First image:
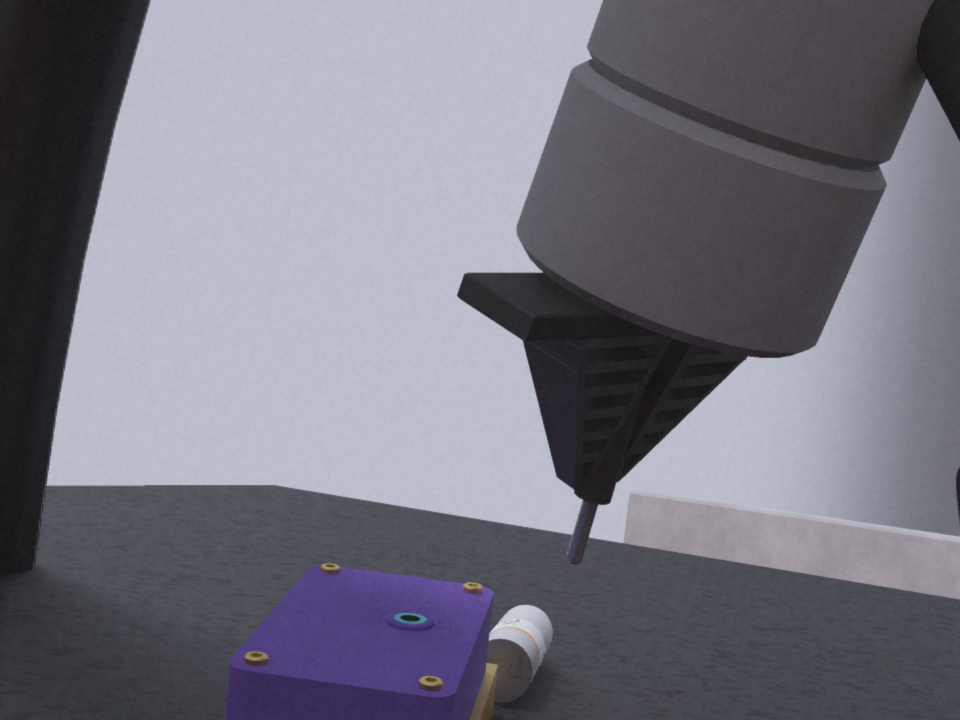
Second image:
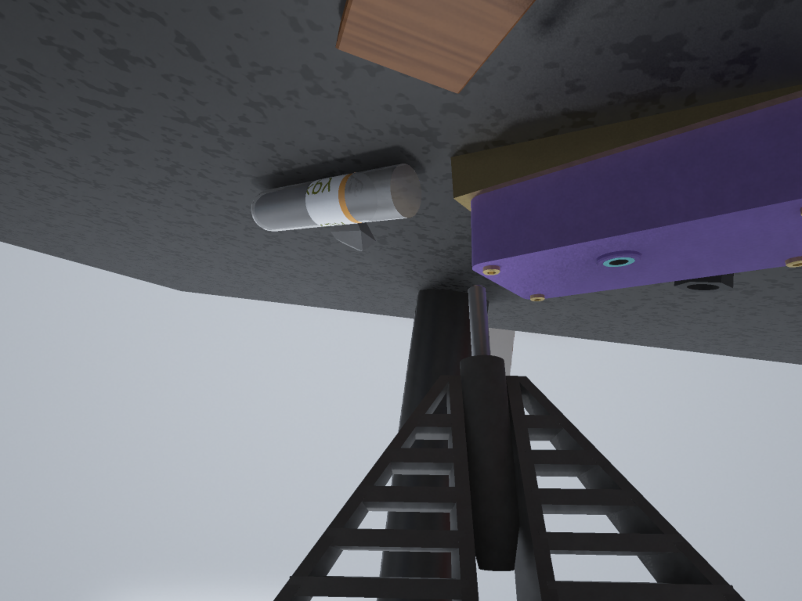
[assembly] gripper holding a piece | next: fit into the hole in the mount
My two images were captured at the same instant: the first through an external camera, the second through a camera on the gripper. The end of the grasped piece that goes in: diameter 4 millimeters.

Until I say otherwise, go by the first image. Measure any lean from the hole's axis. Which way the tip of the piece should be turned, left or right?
It should be turned to the right.
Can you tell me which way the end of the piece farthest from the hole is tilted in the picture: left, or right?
Right
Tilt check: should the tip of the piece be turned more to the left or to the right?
right
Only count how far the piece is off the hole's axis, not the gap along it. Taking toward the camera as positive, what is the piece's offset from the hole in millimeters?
-21 mm
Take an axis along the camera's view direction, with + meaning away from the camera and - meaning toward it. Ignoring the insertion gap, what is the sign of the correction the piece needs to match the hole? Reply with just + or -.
-
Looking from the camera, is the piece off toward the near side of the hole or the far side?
Far side
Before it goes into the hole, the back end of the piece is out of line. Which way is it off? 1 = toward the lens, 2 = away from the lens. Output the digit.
1
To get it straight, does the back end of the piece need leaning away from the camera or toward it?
Away from the camera
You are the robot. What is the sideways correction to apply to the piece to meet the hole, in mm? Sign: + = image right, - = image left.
-38 mm
